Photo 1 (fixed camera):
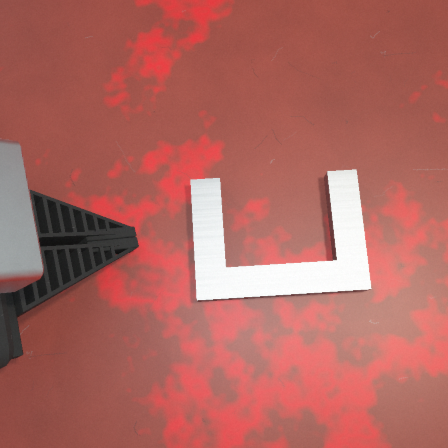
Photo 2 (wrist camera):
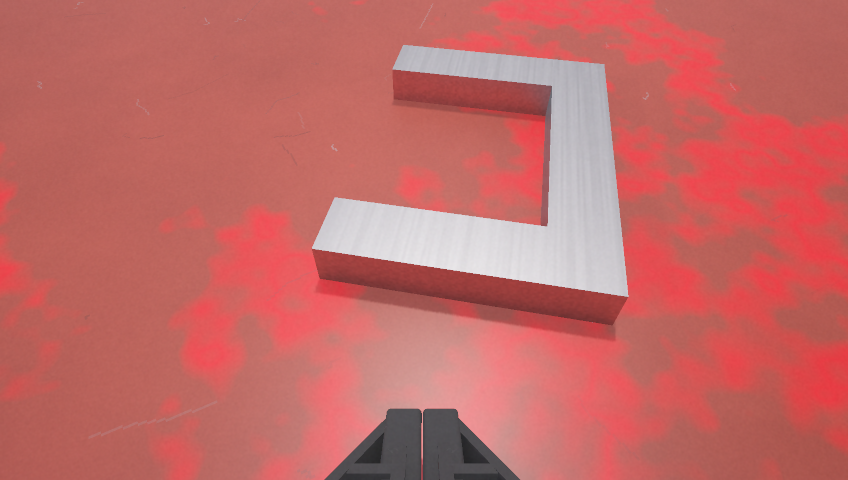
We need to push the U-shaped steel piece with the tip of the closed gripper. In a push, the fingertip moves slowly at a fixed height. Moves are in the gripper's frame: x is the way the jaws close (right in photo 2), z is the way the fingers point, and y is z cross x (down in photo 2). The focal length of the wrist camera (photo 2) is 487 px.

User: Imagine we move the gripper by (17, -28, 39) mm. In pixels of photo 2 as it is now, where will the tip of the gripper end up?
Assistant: (490, 245)

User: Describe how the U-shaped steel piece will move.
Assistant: It slides along with almost no turn.
